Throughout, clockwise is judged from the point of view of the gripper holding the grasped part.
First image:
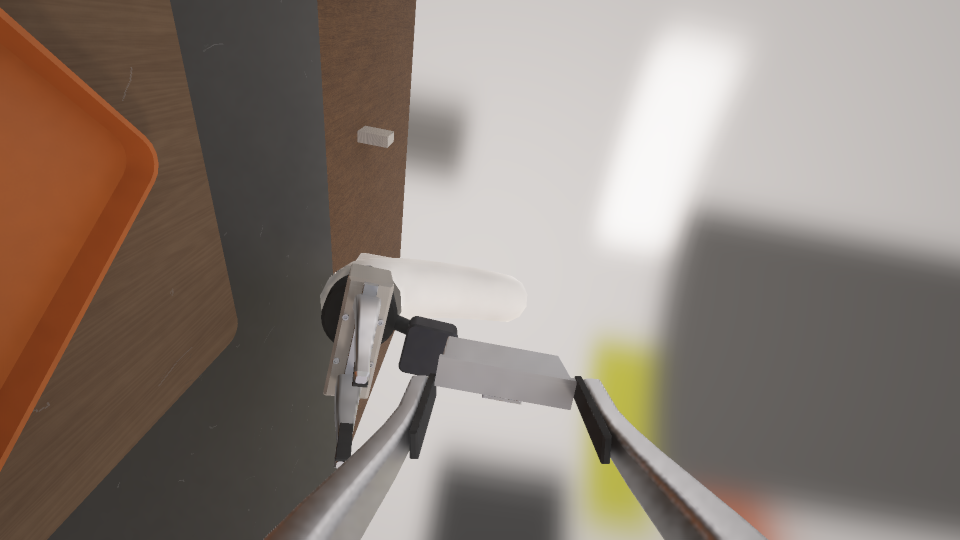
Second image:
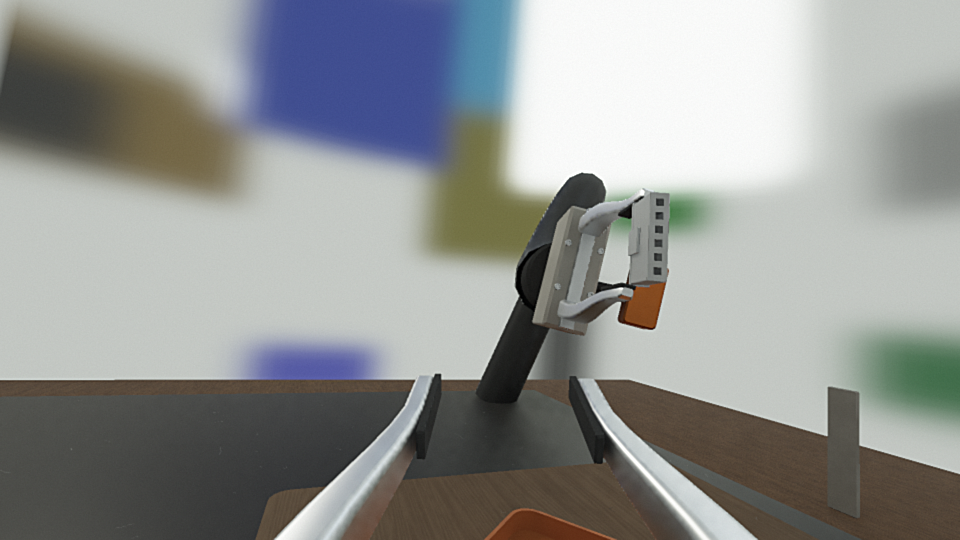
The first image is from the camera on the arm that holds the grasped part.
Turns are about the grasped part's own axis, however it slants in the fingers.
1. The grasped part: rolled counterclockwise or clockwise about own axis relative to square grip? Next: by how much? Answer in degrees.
10° clockwise
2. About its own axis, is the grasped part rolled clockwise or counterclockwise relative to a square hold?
Clockwise
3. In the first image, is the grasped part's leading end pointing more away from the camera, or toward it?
Away
